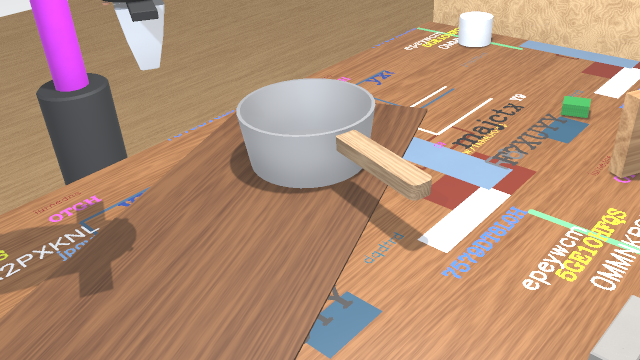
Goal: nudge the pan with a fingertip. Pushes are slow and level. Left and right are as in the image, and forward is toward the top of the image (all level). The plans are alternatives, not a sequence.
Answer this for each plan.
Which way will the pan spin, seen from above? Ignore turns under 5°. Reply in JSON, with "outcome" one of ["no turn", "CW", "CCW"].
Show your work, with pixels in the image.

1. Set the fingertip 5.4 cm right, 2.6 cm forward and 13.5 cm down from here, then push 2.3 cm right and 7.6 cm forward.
Center of mass: (311, 140)
Path: (245, 195) to (276, 154)
Looking along the push, its line passes 3.2 cm left of the center of mass.
Pushing on the left turns it clockwise.
Answer: {"outcome": "CW"}

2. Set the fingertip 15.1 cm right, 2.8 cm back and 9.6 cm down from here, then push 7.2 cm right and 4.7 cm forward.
Center of mass: (311, 140)
Path: (355, 187) to (437, 154)
Looking along the push, its line passes 13.5 cm right of the center of mass.
Pushing on the right turns it counterclockwise.
Answer: {"outcome": "CCW"}

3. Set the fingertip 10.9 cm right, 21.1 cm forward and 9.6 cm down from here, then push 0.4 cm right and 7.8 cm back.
Center of mass: (311, 140)
Path: (307, 76) to (309, 104)
Looking along the push, its line passes 0.1 cm left of the center of mass.
That leaves almost no lever to turn it.
Answer: {"outcome": "no turn"}

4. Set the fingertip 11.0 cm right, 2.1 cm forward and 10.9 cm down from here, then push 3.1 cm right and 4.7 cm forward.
Center of mass: (311, 140)
Path: (305, 171) to (338, 144)
Looking along the push, its line passes 4.5 cm right of the center of mass.
Pushing on the right turns it counterclockwise.
Answer: {"outcome": "CCW"}

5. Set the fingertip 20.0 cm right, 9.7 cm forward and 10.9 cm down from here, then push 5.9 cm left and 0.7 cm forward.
Center of mass: (311, 140)
Path: (399, 128) to (338, 127)
Looking along the push, its line passes 0.1 cm left of the center of mass.
That leaves almost no lever to turn it.
Answer: {"outcome": "no turn"}
